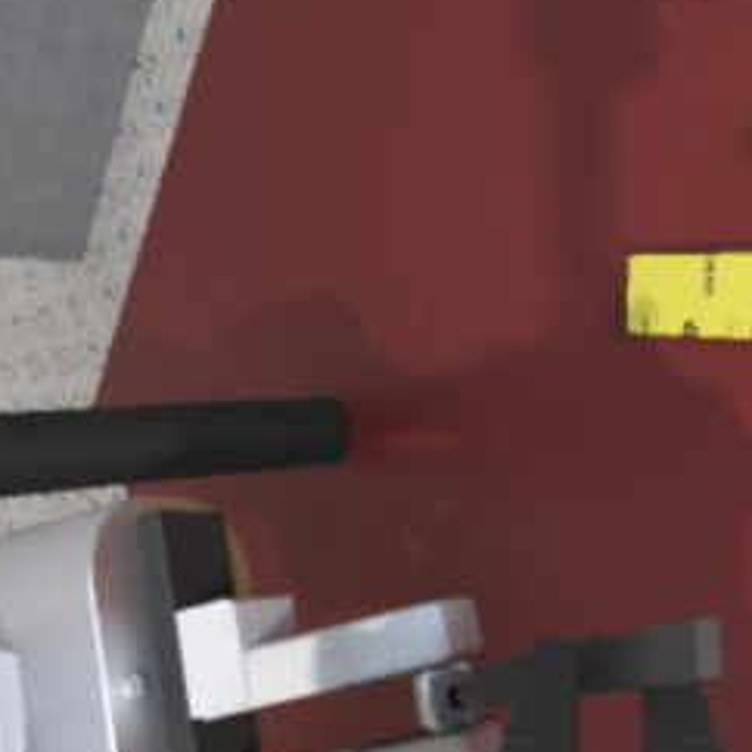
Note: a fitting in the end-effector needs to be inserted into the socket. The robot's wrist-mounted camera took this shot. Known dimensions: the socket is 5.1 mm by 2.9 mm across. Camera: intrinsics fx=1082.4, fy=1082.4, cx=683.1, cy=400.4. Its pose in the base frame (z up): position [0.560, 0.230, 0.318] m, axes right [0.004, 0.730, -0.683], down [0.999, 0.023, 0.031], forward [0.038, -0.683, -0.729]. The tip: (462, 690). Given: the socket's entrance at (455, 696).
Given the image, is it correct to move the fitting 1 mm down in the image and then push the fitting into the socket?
Not yet. Swing the fitting's back end 15° left and 4° down in the image, pivoting on its tip. Turn it 13° counterclockwise, as seen from its back end. Then make that move, and guide it straight in.

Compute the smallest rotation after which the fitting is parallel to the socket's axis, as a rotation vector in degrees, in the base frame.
[15, 5, 0]

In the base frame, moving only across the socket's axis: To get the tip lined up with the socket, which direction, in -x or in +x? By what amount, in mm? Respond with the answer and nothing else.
+x, 1 mm

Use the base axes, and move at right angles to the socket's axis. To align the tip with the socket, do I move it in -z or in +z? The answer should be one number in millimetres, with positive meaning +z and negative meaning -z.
+1

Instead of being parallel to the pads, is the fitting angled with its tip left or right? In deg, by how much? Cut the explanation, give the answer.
Left, 29°

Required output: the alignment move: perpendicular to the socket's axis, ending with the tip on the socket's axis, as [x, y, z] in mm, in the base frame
[1.1, 0.0, 0.7]
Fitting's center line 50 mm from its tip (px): (588, 668)
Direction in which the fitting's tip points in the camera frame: [-0.54, 0.28, 0.79]
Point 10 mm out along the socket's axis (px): (461, 697)

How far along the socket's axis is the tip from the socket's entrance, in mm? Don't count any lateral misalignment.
Hard to tell from nearly end-on: about 0 to 14 mm. A side view would help.
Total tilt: 16°
